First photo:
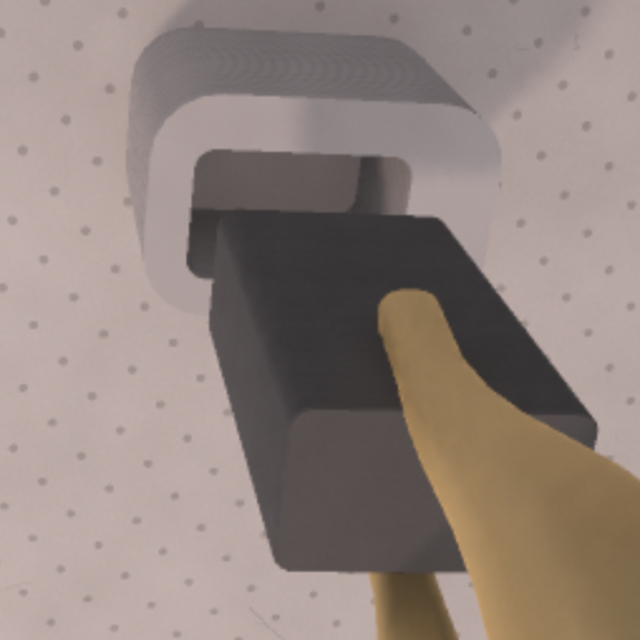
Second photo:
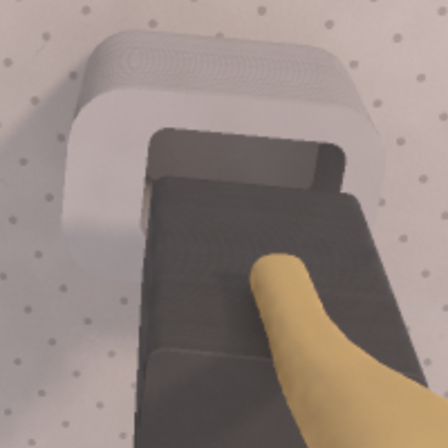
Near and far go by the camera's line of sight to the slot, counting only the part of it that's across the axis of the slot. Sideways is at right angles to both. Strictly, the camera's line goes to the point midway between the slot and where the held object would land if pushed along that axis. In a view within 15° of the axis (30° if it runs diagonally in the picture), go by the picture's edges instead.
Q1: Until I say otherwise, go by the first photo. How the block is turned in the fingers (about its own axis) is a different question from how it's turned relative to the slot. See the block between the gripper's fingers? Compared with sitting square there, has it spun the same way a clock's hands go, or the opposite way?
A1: It has spun the same way as a clock's hands, by 3°.
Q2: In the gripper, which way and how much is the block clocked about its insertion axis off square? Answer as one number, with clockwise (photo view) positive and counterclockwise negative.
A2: 3°
